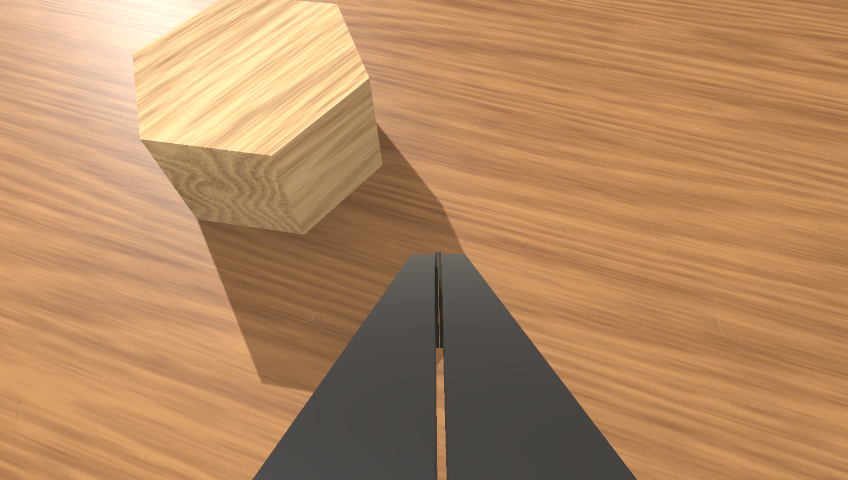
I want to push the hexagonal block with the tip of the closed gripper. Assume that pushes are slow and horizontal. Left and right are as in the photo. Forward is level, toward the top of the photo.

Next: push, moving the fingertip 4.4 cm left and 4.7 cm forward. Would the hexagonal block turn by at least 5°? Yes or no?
No
